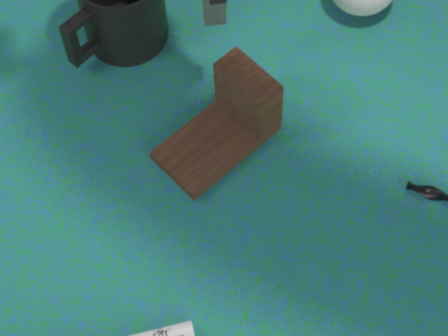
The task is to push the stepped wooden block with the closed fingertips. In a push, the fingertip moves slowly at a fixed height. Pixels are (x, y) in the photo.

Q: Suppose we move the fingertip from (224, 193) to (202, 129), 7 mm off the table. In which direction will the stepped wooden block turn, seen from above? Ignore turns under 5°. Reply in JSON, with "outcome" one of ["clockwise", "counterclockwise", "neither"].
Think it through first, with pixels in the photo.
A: In the photo, it goes mostly up.
The center of mass is at (235, 112). Projected to the push's height, it's at (235, 123).
The push's line passes left of the center of mass.
Pushing up, left of the center of mass, turns it clockwise.
Answer: {"outcome": "clockwise"}
